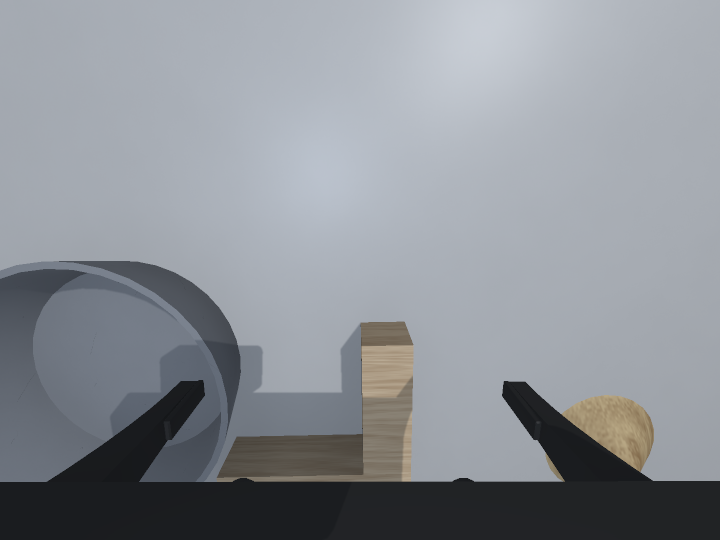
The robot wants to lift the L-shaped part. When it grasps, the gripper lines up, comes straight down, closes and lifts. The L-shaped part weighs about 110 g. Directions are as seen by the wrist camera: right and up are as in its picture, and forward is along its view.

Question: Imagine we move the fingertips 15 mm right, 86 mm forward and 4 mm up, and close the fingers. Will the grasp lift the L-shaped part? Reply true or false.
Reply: true

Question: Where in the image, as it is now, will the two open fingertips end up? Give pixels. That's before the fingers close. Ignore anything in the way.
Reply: [295, 331] and [468, 332]

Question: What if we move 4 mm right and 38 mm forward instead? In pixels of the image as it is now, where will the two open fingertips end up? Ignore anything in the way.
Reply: [251, 359] and [477, 359]

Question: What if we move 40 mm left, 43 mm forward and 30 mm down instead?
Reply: [160, 419] and [380, 419]

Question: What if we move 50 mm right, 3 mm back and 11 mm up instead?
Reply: [349, 357] and [653, 358]

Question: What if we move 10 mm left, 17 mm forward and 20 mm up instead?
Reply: [199, 321] and [459, 322]

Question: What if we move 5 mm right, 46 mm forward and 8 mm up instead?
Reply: [257, 338] and [472, 338]

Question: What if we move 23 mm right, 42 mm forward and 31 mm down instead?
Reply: [293, 422] and [514, 422]

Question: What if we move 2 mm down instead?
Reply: [204, 394] and [502, 394]
